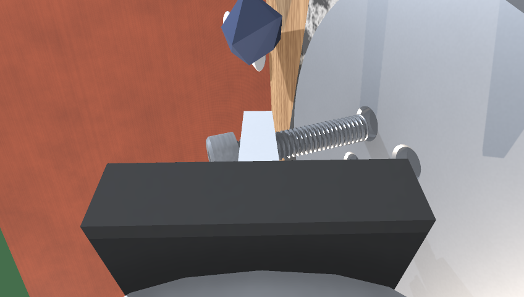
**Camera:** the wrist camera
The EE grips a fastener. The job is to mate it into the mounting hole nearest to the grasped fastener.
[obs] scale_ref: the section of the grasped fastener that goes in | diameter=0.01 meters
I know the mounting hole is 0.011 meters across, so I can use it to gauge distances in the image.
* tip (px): [362, 127]
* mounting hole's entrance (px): [366, 123]
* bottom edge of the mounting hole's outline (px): [369, 138]
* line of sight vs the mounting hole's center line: 55°
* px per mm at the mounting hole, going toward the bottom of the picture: 2.8
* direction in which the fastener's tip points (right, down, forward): [0.95, -0.21, 0.22]
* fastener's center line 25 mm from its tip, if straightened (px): [298, 140]
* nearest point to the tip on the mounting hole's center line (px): [362, 124]
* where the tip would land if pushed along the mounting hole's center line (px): [366, 126]
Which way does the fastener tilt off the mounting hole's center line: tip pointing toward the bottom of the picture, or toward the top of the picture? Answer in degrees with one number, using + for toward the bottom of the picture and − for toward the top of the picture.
-1
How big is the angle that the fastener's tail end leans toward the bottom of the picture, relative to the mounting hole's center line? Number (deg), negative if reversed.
1
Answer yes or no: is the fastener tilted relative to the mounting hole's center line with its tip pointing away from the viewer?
no
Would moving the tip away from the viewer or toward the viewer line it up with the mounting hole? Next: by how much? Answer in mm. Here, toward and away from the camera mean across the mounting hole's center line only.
0.4 mm toward
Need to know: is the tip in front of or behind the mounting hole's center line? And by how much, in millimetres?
0.4 mm behind
